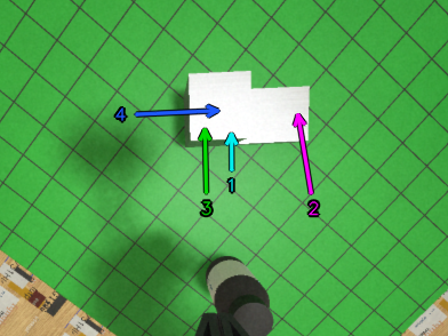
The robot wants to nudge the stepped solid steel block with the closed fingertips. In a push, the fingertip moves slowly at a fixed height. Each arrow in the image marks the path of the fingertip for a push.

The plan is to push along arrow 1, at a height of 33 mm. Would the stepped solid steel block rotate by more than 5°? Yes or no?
No
